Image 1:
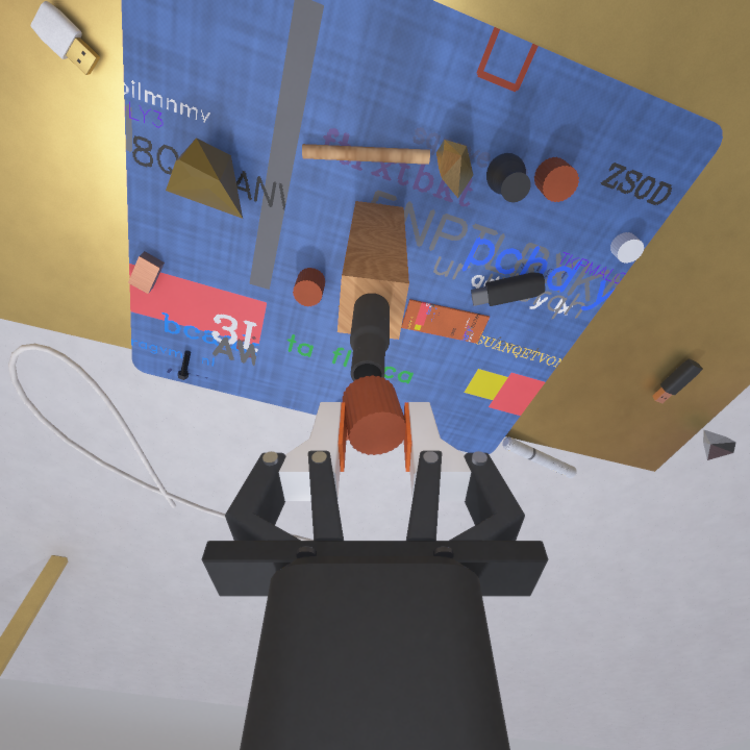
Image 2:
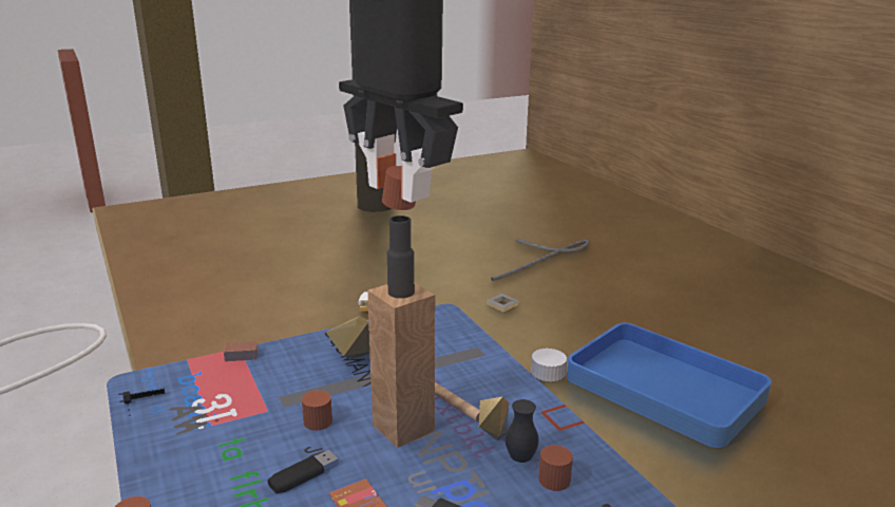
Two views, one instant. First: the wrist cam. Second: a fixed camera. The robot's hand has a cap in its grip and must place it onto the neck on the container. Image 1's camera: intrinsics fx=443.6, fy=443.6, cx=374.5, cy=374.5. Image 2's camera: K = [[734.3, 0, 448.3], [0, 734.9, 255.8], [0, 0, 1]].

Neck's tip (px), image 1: (367, 374)
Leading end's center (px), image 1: (369, 397)
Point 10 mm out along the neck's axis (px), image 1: (366, 391)
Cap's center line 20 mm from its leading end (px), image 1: (378, 433)
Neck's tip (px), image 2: (399, 219)
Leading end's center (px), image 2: (398, 202)
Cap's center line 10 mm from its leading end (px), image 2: (400, 188)
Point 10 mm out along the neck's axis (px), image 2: (399, 204)
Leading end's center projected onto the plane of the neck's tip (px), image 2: (398, 220)
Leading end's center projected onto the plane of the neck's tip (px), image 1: (370, 378)
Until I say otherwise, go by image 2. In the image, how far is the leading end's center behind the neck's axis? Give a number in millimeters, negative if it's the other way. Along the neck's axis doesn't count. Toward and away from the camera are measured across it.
-1.8
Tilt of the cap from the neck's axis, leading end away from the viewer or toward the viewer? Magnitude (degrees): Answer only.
Away, 8 degrees
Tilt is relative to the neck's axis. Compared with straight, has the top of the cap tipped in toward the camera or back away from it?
It has tipped 8 degrees in toward the camera.
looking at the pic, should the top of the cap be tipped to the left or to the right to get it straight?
left
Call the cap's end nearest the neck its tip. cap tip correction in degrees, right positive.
9
